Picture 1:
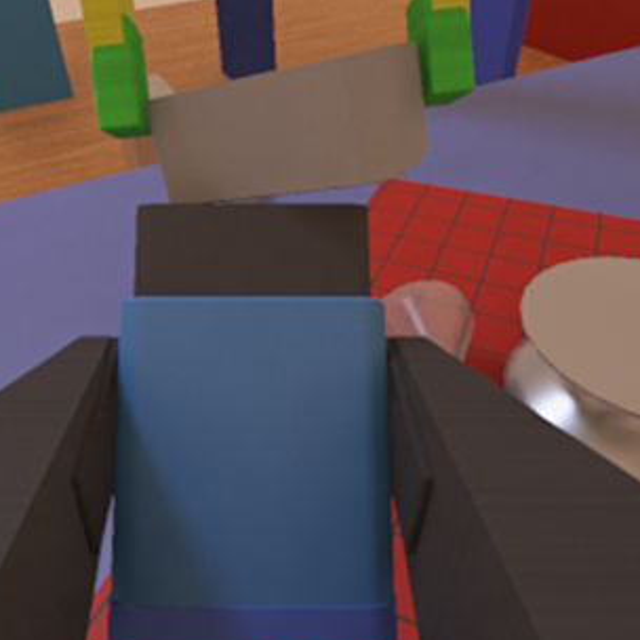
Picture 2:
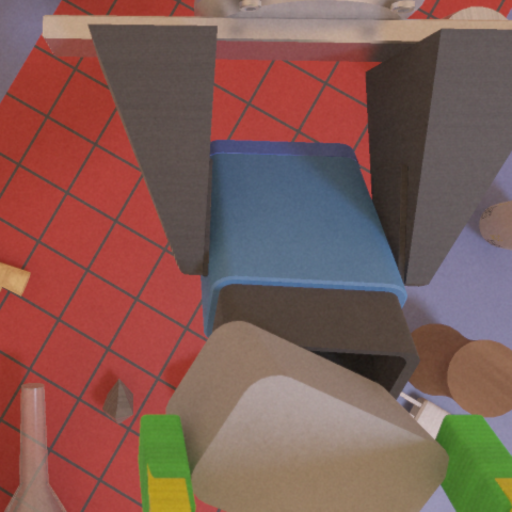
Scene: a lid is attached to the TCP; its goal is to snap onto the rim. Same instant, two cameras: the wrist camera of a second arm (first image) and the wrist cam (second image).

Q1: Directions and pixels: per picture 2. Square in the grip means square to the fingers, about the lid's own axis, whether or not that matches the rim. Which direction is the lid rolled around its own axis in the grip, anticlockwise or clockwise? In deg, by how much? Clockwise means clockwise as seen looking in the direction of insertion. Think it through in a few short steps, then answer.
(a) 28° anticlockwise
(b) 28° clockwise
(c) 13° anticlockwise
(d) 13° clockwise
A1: Across its leading end, its midline runs from (243, 458) to (315, 353)
Square in the fingers, that would run from (273, 463) to (285, 348)
So it's rolled about 28° clockwise
Final answer: b
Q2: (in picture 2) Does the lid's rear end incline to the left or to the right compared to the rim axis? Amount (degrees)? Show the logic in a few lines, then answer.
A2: Leading end at (278, 407)
20 mm back along its center line: (322, 473)
If it were straight, that would be at (293, 503)
The difference has a component of 34.8 px to the right
At about 5.48 px/mm, that's 34.8 / 5.48 = 6.4 mm
Its rear end leans asin(6.4 / 20) = 19° that way, so its leading end points to the left
Final answer: 19° right
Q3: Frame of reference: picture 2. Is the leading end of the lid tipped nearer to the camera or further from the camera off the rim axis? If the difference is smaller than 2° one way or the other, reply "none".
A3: further
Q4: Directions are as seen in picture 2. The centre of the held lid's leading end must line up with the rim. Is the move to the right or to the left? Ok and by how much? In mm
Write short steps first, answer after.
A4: Leading end at (278, 407), rim at (312, 376)
Gap along the axis ≈ 8.2 mm
Pushed straight on, it lands at (273, 373)
Its miss has a component of 37.5 px to the left
Scale that way ≈ 4.57 px/mm
Offset = 37.5 / 4.57 = 8.2 mm
Final answer: 8.2 mm right
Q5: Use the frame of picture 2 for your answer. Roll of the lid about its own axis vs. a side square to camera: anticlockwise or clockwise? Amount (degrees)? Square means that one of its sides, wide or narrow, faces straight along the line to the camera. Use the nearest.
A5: 28° anticlockwise
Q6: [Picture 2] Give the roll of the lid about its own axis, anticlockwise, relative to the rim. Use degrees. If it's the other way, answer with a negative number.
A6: -31
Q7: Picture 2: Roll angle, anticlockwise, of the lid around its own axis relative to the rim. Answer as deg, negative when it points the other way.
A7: -31
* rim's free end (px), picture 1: (252, 219)
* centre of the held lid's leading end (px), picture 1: (296, 178)
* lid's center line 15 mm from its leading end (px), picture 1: (282, 100)
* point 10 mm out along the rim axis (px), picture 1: (252, 169)
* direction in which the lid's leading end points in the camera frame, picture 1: [0.21, 0.94, 0.28]
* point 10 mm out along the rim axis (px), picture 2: (320, 418)
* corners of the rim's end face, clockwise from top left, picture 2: (226, 341), (424, 353), (391, 409), (214, 396)
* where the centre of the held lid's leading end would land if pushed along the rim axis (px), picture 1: (297, 219)
